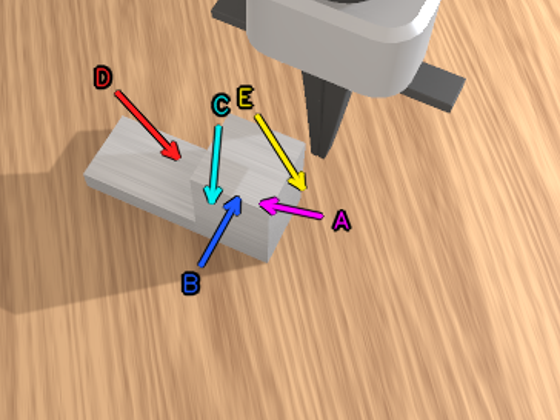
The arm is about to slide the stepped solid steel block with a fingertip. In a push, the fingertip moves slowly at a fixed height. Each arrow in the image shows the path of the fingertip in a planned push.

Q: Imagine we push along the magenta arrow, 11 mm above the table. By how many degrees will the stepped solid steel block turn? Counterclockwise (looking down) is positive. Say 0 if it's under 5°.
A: 0

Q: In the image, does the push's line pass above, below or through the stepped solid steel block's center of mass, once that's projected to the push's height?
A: Through it

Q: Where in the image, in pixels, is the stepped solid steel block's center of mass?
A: (223, 185)

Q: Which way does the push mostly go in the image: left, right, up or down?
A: left

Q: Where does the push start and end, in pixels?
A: From (320, 216) to (262, 203)
